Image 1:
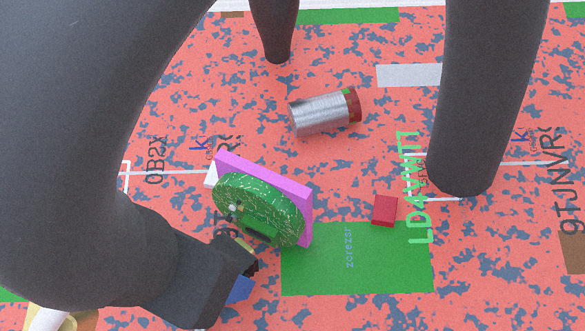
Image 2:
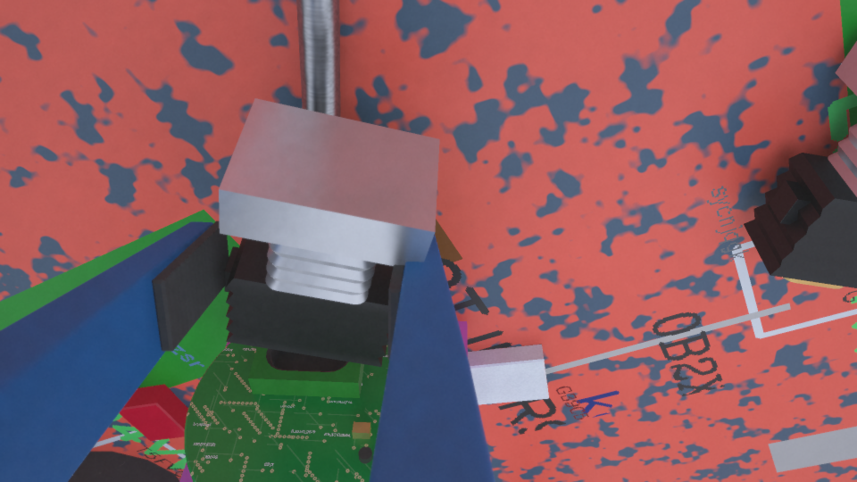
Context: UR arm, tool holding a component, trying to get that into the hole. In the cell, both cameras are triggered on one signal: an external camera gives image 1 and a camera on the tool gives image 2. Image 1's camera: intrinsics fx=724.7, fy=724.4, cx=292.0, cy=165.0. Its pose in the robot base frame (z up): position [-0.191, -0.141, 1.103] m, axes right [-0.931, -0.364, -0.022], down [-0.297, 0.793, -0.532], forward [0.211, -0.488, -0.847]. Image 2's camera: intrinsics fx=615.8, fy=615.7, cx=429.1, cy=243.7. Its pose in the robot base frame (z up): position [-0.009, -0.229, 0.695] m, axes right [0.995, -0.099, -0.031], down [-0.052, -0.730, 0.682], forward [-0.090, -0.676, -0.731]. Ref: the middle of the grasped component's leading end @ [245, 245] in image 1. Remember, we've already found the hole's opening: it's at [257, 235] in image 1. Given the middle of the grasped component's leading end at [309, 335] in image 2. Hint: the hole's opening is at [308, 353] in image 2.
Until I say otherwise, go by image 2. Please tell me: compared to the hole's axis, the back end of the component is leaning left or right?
right
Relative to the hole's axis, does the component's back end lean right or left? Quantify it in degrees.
right, 10 degrees
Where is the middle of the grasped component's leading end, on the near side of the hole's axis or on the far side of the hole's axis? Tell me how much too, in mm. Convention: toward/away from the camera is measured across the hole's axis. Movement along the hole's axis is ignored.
near side, 4.9 mm
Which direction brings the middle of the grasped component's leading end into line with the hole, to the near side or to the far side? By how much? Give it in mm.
far side, 4.9 mm
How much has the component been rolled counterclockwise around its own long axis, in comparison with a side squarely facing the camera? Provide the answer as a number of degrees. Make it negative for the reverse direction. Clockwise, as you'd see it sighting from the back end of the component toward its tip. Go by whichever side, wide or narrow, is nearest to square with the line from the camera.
-1
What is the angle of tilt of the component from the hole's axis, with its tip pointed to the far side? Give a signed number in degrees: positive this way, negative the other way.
9
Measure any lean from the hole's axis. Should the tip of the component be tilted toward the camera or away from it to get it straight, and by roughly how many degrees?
Toward the camera, 9°
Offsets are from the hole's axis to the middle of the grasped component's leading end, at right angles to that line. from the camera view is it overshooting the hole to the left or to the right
to the right
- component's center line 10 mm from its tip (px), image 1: [237, 253]
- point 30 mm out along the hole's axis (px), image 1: [238, 265]
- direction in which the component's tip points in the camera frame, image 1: [0.65, -0.60, 0.46]
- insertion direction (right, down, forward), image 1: [0.48, -0.75, 0.46]
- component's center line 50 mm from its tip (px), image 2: [332, 204]
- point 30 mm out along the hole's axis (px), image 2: [295, 281]
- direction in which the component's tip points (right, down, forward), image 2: [-0.24, 0.65, 0.73]
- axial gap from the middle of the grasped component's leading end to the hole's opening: 13.9 mm
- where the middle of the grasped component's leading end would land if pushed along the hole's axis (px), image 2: [315, 366]
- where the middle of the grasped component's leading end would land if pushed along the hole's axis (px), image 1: [254, 231]
